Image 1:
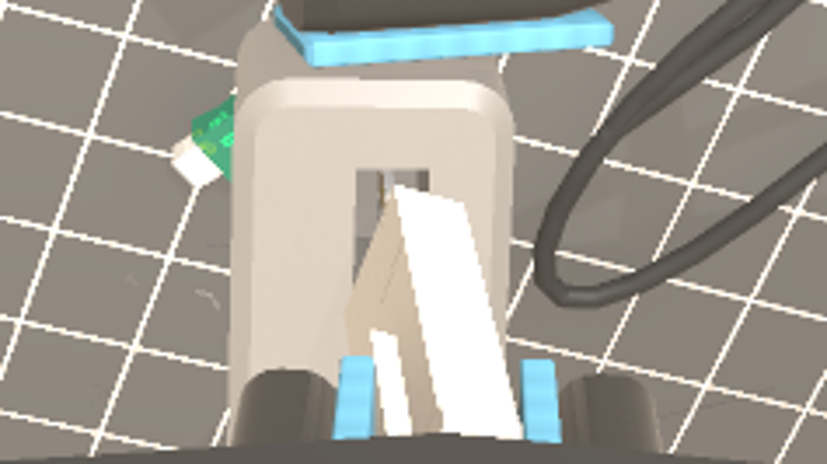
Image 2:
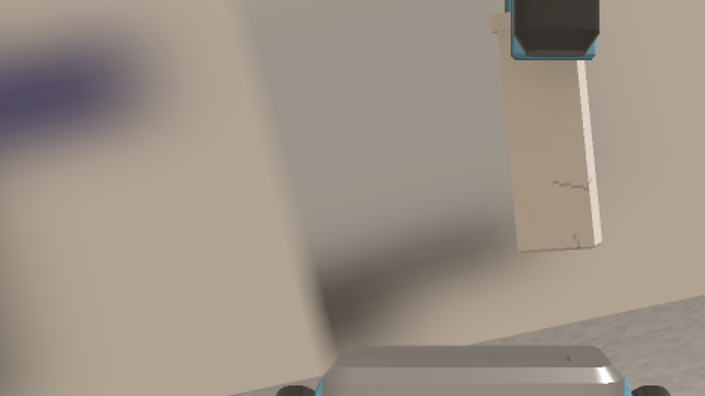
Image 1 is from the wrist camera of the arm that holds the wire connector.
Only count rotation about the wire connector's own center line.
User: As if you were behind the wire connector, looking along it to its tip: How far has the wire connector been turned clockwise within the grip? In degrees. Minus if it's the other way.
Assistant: 19.7
